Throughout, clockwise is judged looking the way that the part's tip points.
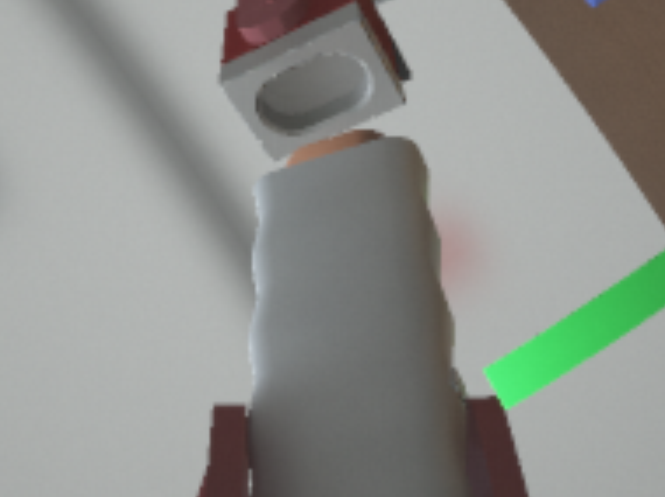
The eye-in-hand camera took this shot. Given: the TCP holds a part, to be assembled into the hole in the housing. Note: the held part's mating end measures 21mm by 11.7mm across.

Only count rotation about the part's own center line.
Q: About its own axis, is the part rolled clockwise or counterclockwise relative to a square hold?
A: counterclockwise

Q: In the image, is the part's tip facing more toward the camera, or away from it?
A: away
